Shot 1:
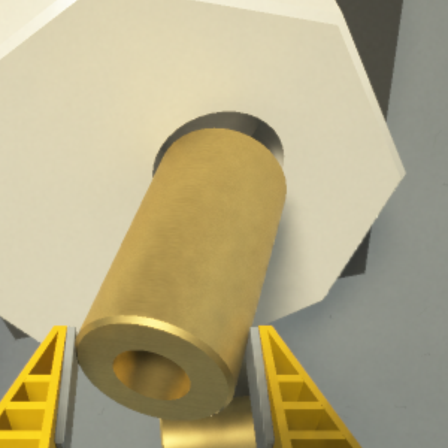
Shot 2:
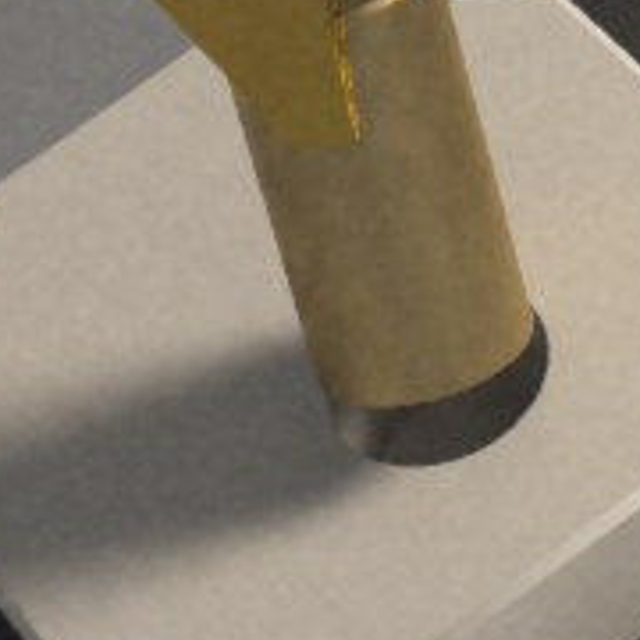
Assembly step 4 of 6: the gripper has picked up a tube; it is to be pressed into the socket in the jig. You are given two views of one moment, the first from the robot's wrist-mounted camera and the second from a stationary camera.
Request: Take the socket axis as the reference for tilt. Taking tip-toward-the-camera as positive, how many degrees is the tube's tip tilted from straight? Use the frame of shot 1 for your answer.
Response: -7.7 degrees
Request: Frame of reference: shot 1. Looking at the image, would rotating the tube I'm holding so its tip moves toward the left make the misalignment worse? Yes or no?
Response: No
